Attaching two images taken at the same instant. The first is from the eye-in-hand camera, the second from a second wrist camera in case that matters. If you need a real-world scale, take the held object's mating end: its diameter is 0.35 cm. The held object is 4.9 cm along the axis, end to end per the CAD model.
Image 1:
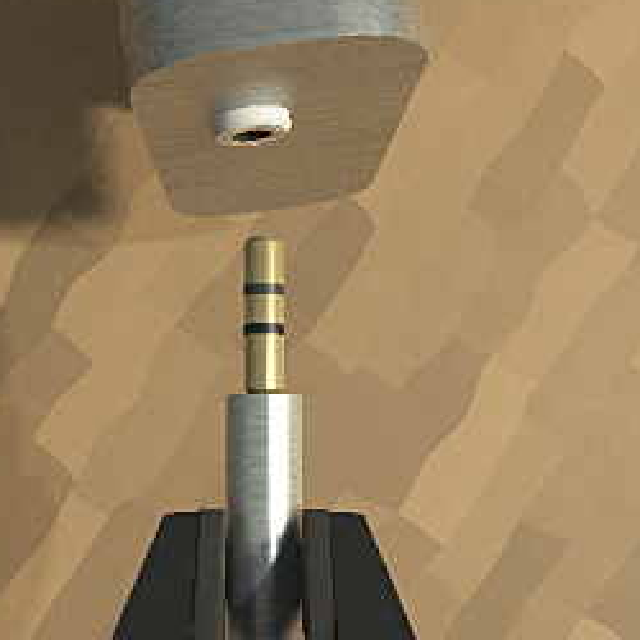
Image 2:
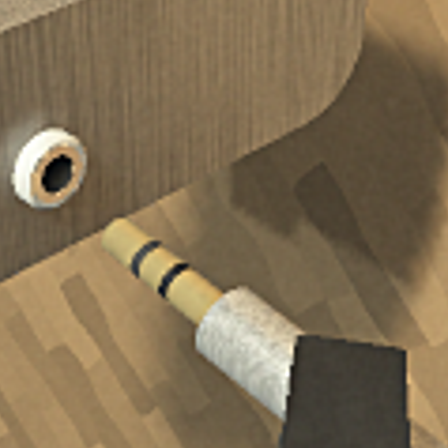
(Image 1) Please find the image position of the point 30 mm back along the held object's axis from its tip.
[263, 577]
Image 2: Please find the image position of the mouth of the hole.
[57, 174]
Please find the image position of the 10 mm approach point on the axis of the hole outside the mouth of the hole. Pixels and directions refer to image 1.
[265, 244]
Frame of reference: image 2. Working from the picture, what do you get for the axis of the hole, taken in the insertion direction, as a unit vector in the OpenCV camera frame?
[-0.75, -0.48, 0.45]
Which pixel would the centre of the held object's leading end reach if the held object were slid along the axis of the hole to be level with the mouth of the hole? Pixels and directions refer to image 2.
[40, 184]
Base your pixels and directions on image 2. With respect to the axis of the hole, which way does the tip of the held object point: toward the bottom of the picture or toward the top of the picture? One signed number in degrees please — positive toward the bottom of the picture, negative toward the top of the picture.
-5
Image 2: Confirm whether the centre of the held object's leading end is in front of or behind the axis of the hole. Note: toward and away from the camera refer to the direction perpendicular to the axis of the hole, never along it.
in front
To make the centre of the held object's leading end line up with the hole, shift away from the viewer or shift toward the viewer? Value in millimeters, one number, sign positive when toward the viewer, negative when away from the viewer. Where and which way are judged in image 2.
-1.3
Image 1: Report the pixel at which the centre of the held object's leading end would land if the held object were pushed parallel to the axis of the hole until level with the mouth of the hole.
[249, 129]
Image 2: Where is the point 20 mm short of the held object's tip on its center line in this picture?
[275, 362]
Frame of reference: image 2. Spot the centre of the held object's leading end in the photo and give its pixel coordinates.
[113, 231]
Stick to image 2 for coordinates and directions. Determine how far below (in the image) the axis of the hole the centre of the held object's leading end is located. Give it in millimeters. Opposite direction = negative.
+1.6
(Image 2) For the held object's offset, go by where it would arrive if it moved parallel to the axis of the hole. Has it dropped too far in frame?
Yes
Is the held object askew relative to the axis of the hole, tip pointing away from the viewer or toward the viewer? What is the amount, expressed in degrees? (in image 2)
toward, 5°
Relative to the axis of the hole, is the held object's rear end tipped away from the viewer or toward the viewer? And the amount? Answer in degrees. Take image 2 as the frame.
away, 5°
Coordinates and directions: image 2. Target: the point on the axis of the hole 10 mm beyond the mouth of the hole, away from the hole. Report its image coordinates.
[133, 221]
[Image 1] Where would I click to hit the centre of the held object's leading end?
[263, 238]
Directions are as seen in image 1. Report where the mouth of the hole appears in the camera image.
[251, 135]
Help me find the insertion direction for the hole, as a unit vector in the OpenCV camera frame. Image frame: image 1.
[-0.13, -0.99, 0.02]
